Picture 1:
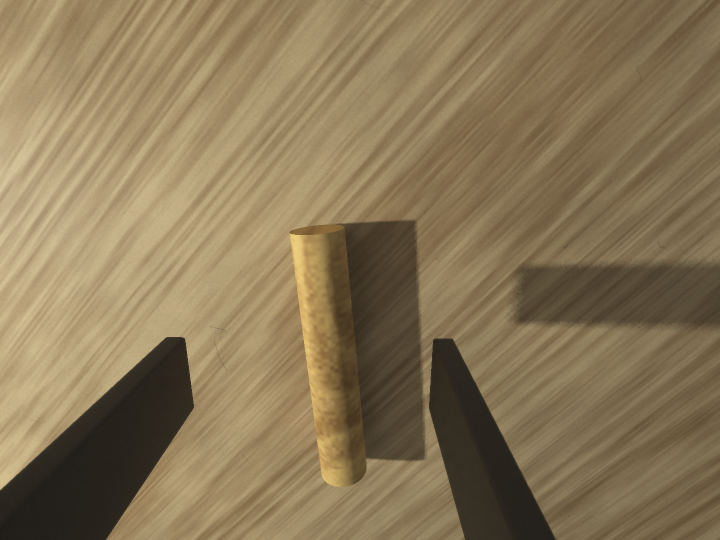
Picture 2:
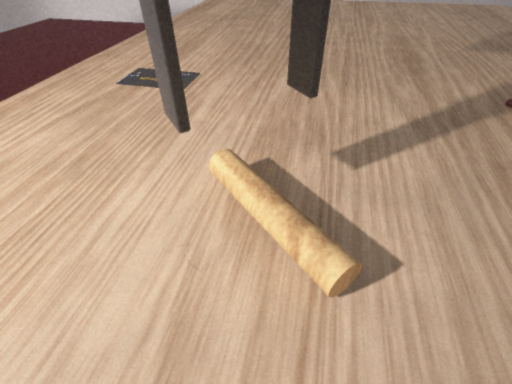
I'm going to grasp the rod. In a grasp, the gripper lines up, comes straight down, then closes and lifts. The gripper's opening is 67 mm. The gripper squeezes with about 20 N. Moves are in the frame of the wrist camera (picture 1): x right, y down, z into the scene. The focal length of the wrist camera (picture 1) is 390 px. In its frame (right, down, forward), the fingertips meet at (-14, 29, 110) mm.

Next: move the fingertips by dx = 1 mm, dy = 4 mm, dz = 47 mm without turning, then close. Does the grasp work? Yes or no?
No
